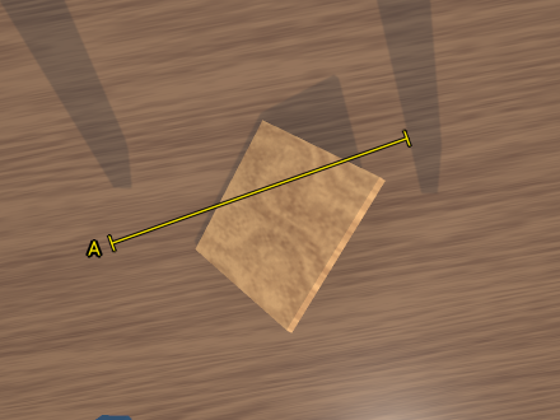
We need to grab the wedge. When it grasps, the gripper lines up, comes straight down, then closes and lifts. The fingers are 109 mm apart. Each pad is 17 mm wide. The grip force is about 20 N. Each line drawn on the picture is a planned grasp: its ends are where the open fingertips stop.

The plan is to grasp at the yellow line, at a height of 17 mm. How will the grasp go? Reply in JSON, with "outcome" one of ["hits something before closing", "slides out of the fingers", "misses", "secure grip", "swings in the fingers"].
{"outcome": "slides out of the fingers"}
